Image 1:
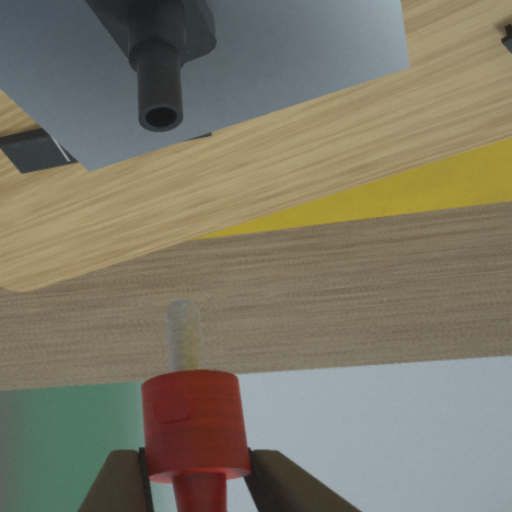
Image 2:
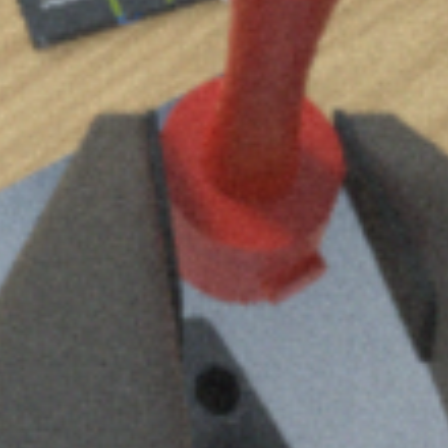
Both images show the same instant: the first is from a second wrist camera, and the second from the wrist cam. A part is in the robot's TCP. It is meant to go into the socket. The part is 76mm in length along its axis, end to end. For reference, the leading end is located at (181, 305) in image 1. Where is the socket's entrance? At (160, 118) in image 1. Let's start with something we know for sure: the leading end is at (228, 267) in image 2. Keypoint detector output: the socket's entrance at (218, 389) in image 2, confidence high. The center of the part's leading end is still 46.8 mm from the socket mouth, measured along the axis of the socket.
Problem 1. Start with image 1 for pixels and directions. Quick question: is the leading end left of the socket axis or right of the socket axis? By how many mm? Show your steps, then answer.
Leading end at (181, 305), socket at (160, 118)
Gap along the axis ≈ 46.8 mm
Pushed straight in, it lands at (170, 122)
Its miss has a component of 9.7 px right
Scale that way ≈ 4.21 px/mm
Offset = 9.7 / 4.21 = 2.3 mm
Answer: right, 2.3 mm

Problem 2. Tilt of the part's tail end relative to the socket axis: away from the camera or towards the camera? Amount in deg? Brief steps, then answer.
If it were straight, the part would be seen about 70° from end-on
It's seen about 67° from end-on
Its tail end leans 70 - 67 = 3° towards the camera, so its leading end points away from the camera
Answer: towards, 3 deg

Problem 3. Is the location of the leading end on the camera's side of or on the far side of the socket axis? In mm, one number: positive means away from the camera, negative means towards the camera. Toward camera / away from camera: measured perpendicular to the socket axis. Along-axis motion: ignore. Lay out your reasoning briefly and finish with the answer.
Image 1: leading end at (181, 305), socket at (160, 118)
Image 2: leading end at (228, 267), socket at (218, 389)
Let g be the gap along the axis, d the offset away from image 1's camera, and s the offset to the right in image 1
s ≈ 2.3 mm
In image 1 it looks 38.4 mm out along the axis: 0.8 g + 0.61 d - 0.01 s = 38.4
In image 2 it looks 14.1 mm out along the axis: 0.29 g + 0.84 d - 0.46 s = 14.1
Solving: g = 46.5 mm, d = 2.0 mm
Answer: 2.0
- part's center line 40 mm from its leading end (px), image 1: (201, 503)
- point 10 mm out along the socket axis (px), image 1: (162, 154)
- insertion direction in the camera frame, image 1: [-0.01, -0.93, 0.36]
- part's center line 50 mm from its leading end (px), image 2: (262, 93)
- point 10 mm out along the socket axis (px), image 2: (223, 370)
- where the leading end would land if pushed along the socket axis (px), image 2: (201, 379)

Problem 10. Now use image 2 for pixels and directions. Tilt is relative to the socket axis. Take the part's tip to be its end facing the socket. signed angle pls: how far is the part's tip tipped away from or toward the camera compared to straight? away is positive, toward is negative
+4°
